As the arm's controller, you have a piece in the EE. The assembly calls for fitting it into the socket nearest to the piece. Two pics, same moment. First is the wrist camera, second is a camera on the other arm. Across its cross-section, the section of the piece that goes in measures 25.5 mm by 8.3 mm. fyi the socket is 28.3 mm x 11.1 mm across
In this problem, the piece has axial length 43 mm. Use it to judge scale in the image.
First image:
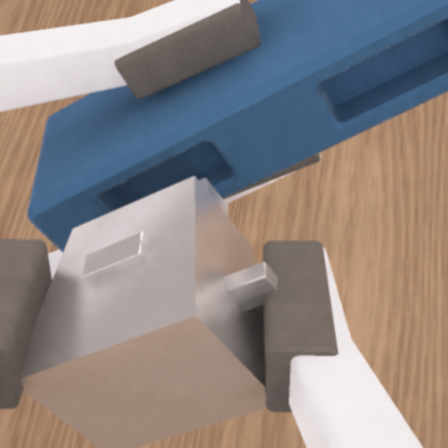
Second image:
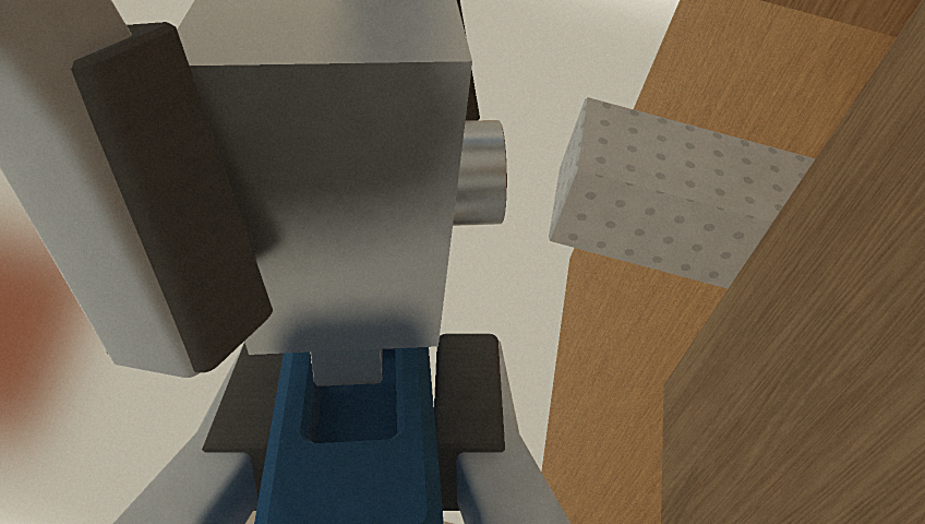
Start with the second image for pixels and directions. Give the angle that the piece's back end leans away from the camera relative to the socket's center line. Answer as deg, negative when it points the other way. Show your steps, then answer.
If it were straight, the piece would be seen about 56° from end-on
It's seen about 52° from end-on
Its back end leans 56 - 52 = 4° closer to the camera, so its tip points farther from the camera
Final answer: -4
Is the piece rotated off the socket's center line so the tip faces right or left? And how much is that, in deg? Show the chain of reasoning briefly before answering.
Tip at (351,323)
30 mm back along its center line: (335,117)
If it were straight, that would be at (334,110)
The difference has a component of 0.9 px right
At about 8.75 px/mm, that's 0.9 / 8.75 = 0.1 mm
Its back end leans asin(0.1 / 30) = 0° that way
Final answer: 0 degrees
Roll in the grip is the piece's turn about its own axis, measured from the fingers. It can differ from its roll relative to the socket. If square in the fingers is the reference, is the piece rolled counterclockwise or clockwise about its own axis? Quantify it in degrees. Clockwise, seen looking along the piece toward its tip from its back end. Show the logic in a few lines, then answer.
Across its tip, its midline runs from (322,324) to (380,321)
Square in the fingers, that would run from (326,315) to (376,331)
So it's rolled about 30° counterclockwise
Final answer: Counterclockwise, 30 degrees
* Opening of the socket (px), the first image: (166,188)
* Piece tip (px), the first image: (165,211)
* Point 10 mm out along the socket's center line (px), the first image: (165,220)
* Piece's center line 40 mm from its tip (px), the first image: (149,376)
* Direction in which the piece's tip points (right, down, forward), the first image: [0.02, -0.68, 0.73]
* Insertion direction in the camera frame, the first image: [-0.04, -0.65, 0.76]
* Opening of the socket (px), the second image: (355,366)
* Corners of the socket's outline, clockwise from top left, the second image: (321,312), (394,308), (397,433), (307,438)
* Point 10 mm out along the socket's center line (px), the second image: (350,306)
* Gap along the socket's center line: 7.3 mm
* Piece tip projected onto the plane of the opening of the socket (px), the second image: (355,366)
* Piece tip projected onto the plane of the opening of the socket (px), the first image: (165,188)
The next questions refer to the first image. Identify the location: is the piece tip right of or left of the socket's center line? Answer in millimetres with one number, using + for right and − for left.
0.0
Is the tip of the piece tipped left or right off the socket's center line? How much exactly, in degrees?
Right, 3 degrees
